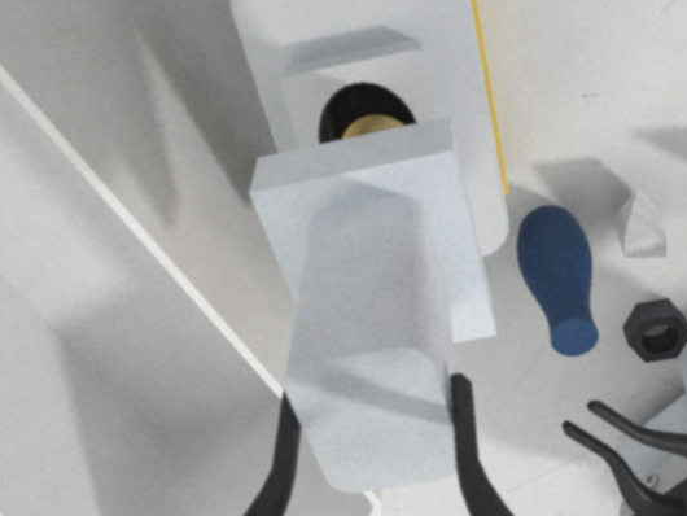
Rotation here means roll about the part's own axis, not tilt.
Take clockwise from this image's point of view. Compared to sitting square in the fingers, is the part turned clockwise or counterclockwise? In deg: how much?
Counterclockwise, 10 deg

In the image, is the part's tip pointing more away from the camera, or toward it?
Away

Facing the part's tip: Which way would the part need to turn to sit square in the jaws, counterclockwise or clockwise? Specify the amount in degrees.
Counterclockwise, 10 deg
